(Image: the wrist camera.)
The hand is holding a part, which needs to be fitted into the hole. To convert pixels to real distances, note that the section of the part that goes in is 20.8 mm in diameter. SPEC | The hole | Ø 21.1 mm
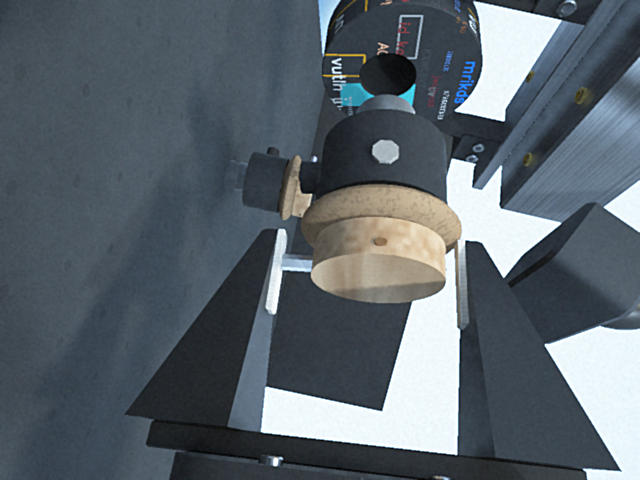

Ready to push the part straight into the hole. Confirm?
Yes. It's lined up and straight, so guide it straight in.
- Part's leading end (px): [385, 115]
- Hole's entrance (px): [387, 76]
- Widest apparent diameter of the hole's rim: 58 px
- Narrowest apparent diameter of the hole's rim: 45 px
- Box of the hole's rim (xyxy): [359, 52, 416, 97]
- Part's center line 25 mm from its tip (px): [382, 174]
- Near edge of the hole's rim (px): [388, 52]
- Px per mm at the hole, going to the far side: 2.1
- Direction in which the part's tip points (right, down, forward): [0.11, -0.89, 0.44]
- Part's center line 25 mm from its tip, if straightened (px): [382, 174]
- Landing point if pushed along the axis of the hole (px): [386, 76]
